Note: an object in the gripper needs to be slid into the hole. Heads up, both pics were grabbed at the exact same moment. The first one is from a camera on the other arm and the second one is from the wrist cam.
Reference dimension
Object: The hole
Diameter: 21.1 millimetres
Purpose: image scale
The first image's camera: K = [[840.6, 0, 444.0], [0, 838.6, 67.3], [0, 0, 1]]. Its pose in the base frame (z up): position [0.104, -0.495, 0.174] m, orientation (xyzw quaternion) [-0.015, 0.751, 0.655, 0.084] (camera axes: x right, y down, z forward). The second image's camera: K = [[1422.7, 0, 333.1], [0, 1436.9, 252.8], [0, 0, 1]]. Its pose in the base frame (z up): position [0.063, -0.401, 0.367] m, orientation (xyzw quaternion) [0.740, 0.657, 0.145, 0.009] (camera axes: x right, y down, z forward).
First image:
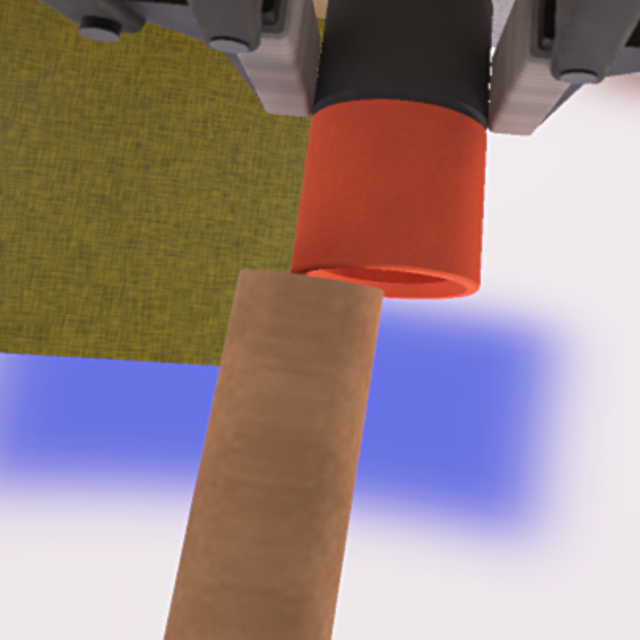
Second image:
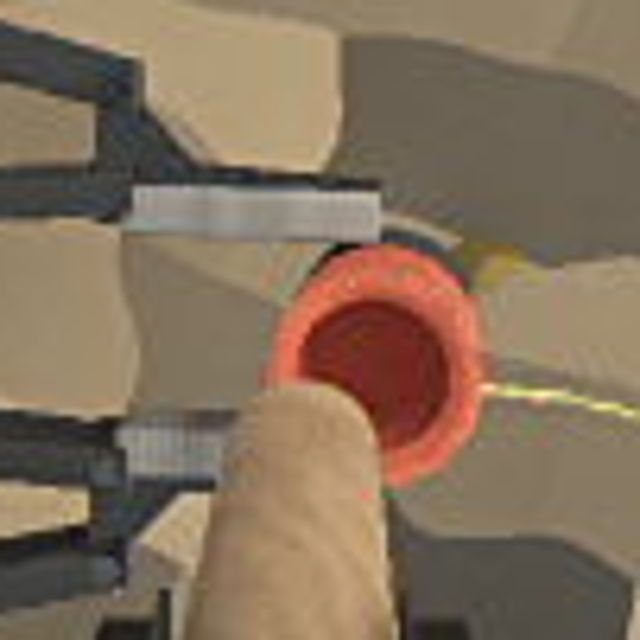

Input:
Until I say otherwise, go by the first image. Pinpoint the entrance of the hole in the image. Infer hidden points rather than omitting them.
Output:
[385, 284]
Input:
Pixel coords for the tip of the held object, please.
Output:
[312, 281]
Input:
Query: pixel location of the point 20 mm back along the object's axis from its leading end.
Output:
[285, 433]
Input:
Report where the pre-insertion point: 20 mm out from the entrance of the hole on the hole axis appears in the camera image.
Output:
[372, 426]
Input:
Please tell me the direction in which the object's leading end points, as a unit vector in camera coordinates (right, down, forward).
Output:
[0.13, -0.94, 0.33]
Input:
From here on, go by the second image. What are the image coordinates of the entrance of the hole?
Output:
[370, 379]
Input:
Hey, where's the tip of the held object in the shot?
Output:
[301, 455]
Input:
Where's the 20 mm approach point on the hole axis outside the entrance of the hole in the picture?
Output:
[360, 417]
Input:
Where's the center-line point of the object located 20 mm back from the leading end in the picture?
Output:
[297, 513]
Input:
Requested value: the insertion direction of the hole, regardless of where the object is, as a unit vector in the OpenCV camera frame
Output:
[0.08, -0.14, 0.99]
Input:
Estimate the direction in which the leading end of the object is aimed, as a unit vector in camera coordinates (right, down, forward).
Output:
[0.00, -0.20, 0.98]
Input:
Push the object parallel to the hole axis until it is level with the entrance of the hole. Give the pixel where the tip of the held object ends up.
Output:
[302, 452]
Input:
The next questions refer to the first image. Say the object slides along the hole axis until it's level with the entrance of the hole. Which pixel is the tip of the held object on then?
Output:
[314, 268]
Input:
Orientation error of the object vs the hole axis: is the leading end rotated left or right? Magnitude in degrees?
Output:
3 degrees right
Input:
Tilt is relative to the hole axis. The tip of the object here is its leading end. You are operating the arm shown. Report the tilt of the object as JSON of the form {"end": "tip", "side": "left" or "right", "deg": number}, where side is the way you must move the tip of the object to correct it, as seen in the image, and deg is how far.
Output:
{"end": "tip", "side": "left", "deg": 3}
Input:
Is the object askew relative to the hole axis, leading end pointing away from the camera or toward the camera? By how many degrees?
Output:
5 degrees toward
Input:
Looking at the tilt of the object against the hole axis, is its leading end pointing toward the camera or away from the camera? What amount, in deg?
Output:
5 degrees toward
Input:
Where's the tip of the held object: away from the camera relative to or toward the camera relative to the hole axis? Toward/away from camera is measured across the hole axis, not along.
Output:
Toward
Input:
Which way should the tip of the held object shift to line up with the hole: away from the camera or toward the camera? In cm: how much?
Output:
0.83 cm away
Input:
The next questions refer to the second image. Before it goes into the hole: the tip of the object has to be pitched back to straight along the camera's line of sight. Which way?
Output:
Away from the lens
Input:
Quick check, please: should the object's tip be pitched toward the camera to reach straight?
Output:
No
